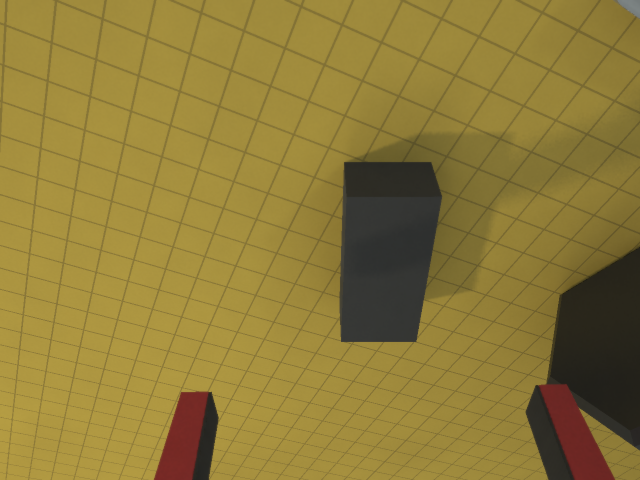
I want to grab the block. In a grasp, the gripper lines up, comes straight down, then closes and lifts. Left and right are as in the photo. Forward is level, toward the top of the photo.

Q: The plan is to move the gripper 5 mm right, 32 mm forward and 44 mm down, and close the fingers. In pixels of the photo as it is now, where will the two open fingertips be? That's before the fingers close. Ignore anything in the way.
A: [242, 207] and [530, 199]

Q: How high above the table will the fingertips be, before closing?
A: 12 mm

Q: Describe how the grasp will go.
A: It's held firmly, and lifts cleanly.
